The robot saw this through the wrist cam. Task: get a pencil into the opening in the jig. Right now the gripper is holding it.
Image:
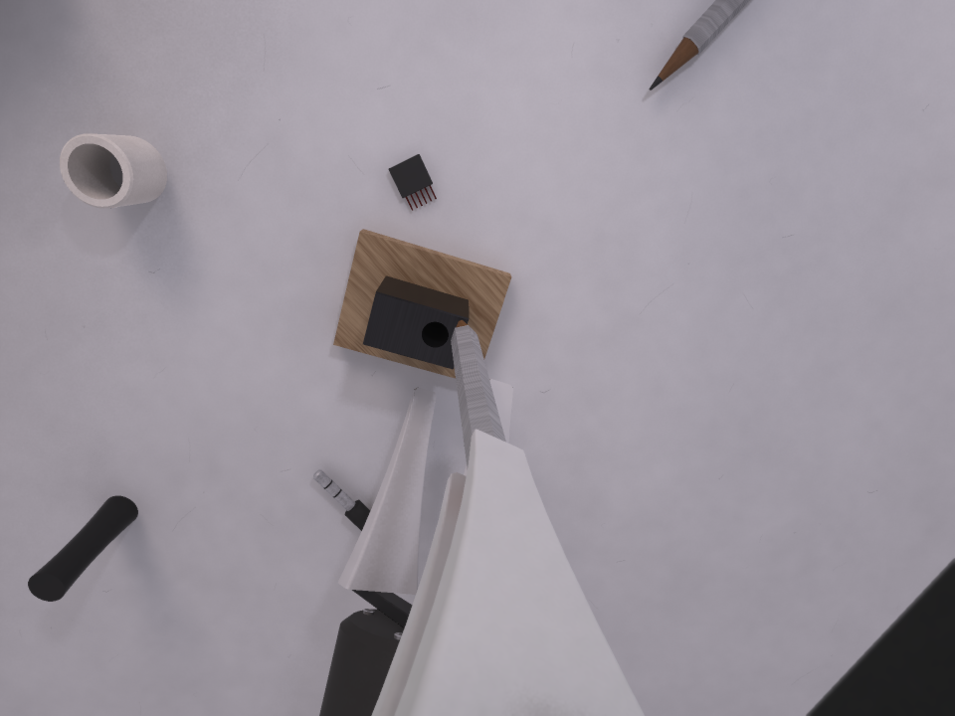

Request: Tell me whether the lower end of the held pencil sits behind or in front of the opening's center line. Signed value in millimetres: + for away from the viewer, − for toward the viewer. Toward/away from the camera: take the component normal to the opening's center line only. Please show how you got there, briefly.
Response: Leading end at (460, 319), opening at (435, 334)
Gap along the axis ≈ 0.2 mm
Pushed straight in, it lands at (460, 319)
Its miss has a component of 17.4 px toward the viewer
Scale that way ≈ 2.14 px/mm
Offset = 17.4 / 2.14 = 8.1 mm
Final answer: -8.1
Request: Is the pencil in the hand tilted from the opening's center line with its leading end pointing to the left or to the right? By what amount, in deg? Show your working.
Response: Leading end at (460, 319)
50 mm back along its center line: (468, 360)
If it were straight, that would be at (459, 358)
The difference has a component of 9.0 px to the right
At about 2.77 px/mm, that's 9.0 / 2.77 = 3.2 mm
Its rear end leans asin(3.2 / 50) = 4° that way, so its leading end points to the left
Final answer: 4 degrees left
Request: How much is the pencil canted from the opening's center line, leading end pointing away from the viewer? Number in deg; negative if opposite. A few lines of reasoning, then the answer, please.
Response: If it were straight, the pencil would be seen about 16° from end-on
It's seen about 17° from end-on
Its rear end leans 17 - 16 = 1° away from the viewer, so its leading end points toward the viewer
Final answer: -1
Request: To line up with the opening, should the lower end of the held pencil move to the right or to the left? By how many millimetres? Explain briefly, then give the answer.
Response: Leading end at (460, 319), opening at (435, 334)
Gap along the axis ≈ 0.2 mm
Pushed straight in, it lands at (460, 319)
Its miss has a component of 24.0 px to the right
Scale that way ≈ 2.24 px/mm
Offset = 24.0 / 2.24 = 10.7 mm
Final answer: 10.7 mm left
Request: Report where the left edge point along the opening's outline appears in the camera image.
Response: (421, 333)
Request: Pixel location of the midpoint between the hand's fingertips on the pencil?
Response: (485, 462)
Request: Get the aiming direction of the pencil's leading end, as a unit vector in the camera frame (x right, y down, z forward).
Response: [-0.09, -0.36, 0.93]
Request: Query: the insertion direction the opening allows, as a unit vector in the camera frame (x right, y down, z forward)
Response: [-0.02, -0.34, 0.94]
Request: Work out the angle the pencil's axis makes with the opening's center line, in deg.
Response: 4
